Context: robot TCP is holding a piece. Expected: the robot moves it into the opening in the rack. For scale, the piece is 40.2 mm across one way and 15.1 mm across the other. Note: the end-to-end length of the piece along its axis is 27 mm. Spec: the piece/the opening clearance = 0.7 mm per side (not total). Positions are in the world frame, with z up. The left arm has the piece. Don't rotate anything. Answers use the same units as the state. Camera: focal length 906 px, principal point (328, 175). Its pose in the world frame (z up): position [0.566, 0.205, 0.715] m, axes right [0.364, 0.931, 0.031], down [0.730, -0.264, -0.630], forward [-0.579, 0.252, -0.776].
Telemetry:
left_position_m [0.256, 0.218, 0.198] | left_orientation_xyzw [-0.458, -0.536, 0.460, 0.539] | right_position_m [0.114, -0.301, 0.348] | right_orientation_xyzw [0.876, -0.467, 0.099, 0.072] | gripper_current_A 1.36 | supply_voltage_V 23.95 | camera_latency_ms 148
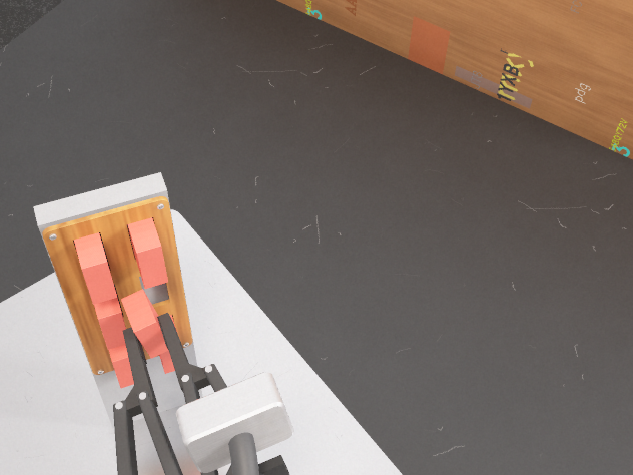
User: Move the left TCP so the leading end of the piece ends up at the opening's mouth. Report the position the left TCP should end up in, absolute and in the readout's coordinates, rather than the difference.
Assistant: [0.242, 0.231, 0.193]
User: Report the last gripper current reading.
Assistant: 1.36 A
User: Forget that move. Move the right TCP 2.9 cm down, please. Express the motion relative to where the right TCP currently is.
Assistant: [0.000, 0.000, -0.029]
